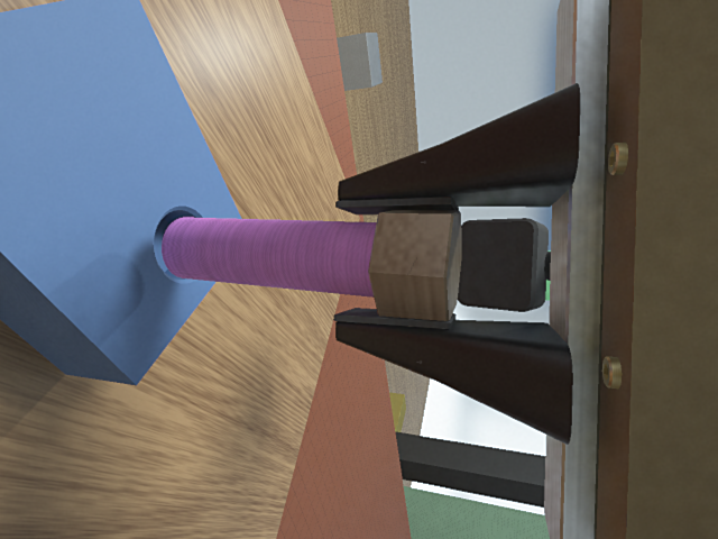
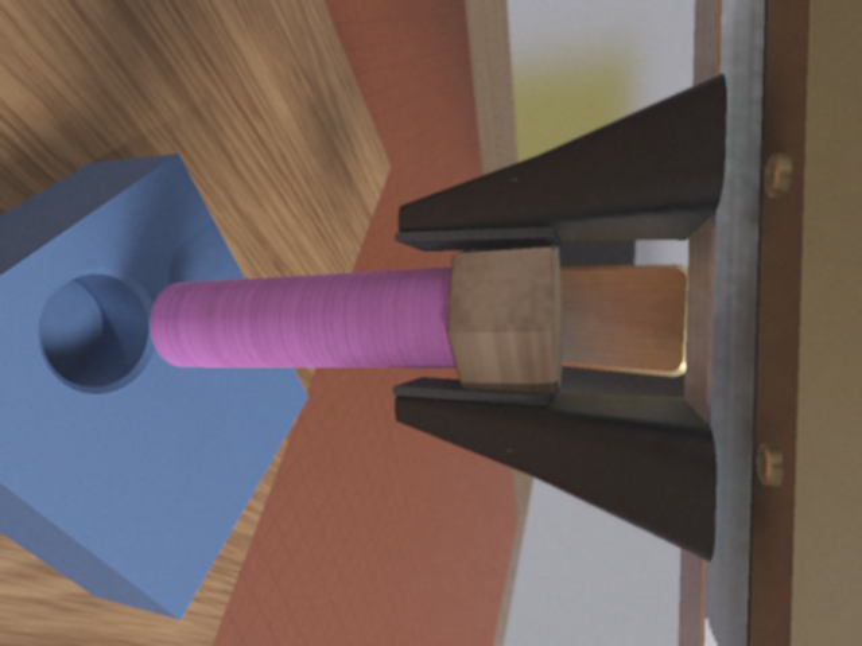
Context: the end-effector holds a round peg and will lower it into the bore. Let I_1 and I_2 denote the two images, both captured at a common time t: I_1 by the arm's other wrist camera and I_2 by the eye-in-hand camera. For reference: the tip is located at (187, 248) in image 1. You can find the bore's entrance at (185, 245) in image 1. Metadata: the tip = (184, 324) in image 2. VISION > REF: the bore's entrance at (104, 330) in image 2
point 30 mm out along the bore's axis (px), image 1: (263, 245)
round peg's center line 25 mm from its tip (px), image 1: (257, 252)
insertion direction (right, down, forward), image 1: [-0.95, -0.02, 0.31]
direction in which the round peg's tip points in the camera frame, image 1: [-0.93, -0.07, 0.35]
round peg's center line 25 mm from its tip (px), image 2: (284, 322)
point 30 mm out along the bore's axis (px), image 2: (222, 335)
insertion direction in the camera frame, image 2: [-0.94, -0.02, 0.33]
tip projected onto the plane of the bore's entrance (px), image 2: (148, 323)
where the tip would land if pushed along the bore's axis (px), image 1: (160, 247)
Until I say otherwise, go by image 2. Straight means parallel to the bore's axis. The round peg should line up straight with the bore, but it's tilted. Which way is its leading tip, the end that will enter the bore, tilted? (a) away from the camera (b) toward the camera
b
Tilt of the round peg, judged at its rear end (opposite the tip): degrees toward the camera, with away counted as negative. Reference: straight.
-2°
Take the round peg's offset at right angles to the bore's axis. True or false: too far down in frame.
False
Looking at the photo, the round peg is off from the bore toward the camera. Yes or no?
No
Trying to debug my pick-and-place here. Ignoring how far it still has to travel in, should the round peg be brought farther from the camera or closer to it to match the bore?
Closer
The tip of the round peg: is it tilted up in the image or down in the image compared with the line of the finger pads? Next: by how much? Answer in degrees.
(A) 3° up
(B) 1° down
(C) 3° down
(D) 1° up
C
